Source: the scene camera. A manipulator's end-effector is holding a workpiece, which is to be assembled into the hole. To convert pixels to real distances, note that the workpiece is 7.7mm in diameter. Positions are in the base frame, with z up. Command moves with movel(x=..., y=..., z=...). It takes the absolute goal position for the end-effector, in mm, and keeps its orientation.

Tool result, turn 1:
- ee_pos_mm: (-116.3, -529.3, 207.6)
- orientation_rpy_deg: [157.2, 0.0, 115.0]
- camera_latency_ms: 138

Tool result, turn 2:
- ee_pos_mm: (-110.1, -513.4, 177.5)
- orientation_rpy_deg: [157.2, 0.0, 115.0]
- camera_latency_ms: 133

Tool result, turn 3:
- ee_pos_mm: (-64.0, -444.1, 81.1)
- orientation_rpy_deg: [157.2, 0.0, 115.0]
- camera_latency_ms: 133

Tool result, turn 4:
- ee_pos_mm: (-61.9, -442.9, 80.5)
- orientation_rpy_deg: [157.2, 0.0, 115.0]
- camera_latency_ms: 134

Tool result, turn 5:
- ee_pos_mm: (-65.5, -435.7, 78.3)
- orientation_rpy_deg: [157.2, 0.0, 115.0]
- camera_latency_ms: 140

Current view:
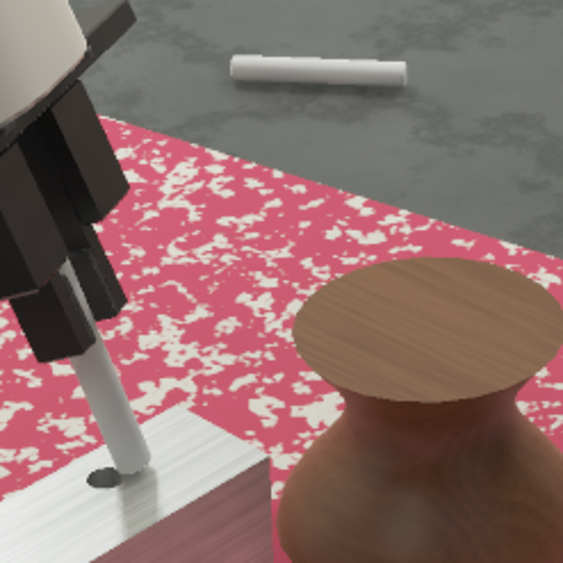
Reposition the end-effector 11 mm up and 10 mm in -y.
movel(x=-65.5, y=-445.7, z=89.3)
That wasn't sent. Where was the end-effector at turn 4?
(-61.9, -442.9, 80.5)
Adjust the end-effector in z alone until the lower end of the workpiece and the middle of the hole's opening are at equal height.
movel(x=-65.5, y=-435.7, z=77.2)
